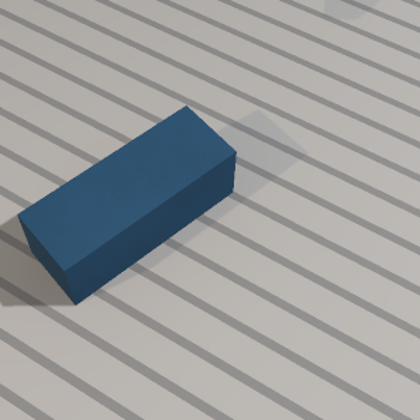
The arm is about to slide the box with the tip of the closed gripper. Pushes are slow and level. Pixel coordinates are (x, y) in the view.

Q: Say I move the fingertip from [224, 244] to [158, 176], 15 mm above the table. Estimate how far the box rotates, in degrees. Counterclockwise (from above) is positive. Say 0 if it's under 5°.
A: 43
